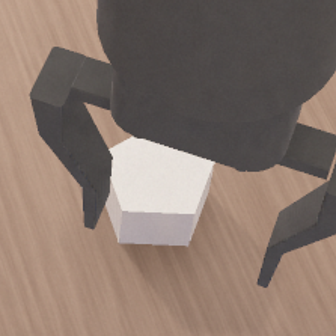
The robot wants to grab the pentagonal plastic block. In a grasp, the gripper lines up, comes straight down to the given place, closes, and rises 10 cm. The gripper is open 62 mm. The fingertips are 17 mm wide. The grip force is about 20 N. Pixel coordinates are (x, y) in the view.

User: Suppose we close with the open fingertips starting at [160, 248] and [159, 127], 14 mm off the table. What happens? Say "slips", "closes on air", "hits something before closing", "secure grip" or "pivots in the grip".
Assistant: secure grip
